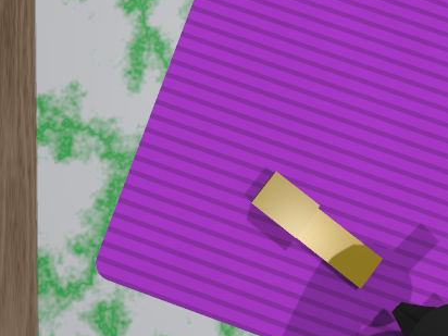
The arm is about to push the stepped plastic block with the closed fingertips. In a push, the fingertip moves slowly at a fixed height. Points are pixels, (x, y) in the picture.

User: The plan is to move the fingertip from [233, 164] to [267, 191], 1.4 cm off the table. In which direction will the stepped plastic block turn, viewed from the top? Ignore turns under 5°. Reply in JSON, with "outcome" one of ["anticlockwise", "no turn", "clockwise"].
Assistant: {"outcome": "no turn"}
